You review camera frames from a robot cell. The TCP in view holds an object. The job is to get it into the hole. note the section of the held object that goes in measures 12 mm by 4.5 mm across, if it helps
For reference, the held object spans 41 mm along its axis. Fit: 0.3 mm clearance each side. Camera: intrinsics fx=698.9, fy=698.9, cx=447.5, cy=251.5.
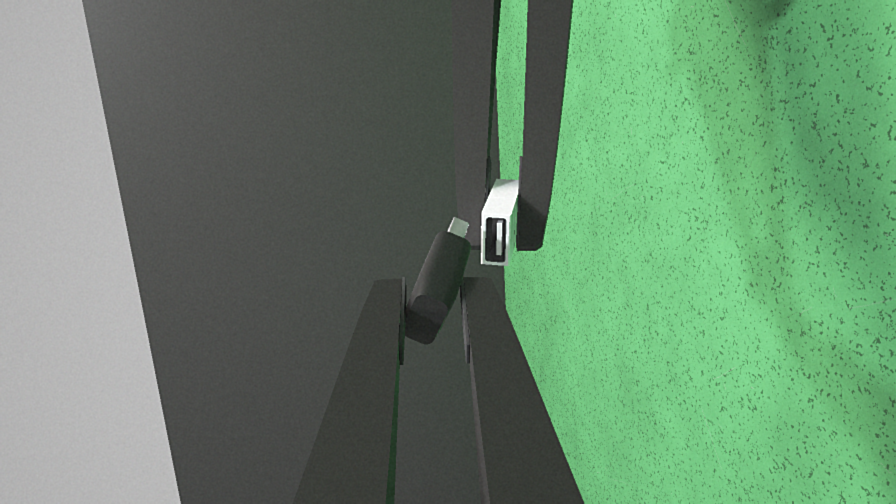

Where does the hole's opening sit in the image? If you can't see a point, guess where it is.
(495, 240)
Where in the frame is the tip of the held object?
(453, 237)
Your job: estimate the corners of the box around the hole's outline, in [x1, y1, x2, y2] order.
[485, 218, 505, 261]
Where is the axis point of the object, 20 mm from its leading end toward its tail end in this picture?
(440, 273)
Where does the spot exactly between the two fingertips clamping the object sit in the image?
(433, 285)
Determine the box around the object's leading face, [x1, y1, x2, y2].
[438, 216, 469, 257]
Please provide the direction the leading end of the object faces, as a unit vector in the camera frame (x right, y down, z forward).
[0.17, -0.48, 0.86]
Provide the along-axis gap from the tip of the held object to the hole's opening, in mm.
1.3
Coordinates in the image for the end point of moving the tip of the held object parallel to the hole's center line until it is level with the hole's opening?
(454, 235)
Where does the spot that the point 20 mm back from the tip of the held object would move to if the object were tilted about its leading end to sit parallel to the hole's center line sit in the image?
(439, 266)
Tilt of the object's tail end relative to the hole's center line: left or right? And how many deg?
3 degrees right
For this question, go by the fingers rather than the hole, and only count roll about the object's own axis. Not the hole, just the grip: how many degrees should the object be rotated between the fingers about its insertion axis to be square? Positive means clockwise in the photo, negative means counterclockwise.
-22°
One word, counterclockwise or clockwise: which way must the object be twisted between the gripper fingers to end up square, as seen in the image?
counterclockwise
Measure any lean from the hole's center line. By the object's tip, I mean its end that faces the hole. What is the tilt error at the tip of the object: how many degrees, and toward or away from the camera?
5° toward the camera
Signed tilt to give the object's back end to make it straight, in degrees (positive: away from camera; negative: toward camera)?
-5°
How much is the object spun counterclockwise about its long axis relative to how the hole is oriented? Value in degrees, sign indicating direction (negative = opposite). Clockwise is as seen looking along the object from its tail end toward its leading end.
-23
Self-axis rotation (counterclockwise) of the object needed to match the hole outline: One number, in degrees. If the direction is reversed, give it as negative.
23
